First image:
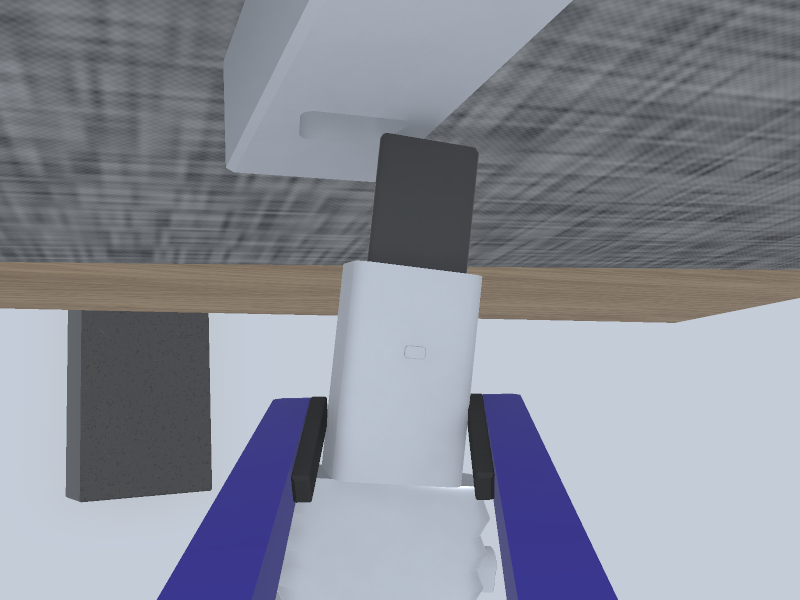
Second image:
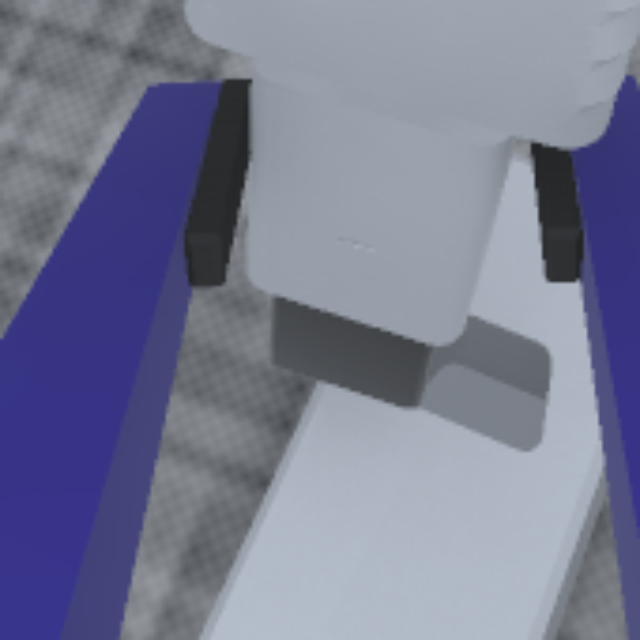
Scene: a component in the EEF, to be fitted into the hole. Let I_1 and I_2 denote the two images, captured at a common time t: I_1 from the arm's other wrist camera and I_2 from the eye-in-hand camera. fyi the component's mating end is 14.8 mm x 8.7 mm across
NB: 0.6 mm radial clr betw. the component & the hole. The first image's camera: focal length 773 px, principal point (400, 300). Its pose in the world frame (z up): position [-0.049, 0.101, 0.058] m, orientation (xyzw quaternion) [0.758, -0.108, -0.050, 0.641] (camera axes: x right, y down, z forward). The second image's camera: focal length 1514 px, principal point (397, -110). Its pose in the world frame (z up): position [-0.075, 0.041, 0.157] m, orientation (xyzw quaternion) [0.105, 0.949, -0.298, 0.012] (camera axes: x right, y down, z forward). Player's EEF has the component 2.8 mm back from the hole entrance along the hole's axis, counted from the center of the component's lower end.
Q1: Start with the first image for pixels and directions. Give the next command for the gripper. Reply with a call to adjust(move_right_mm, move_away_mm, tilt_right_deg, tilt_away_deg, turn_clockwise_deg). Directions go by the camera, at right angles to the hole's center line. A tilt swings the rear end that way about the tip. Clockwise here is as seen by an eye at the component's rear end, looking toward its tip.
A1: adjust(-11.0, -1.4, 10, -8, 7)
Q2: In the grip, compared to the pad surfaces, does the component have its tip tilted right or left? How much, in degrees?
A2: 7° right
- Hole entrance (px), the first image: (348, 129)
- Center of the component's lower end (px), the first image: (424, 146)
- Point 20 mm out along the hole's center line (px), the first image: (355, 262)
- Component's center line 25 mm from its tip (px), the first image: (406, 314)
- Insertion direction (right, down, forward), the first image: [-0.06, -0.98, 0.17]
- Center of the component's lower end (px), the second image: (355, 347)
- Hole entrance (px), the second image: (474, 372)
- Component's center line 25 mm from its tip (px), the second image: (375, 212)
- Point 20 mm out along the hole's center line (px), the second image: (463, 300)
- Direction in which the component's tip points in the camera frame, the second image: [-0.09, 0.67, 0.74]
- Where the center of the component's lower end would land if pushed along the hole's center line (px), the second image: (358, 357)
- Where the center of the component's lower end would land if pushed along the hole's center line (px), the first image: (423, 128)
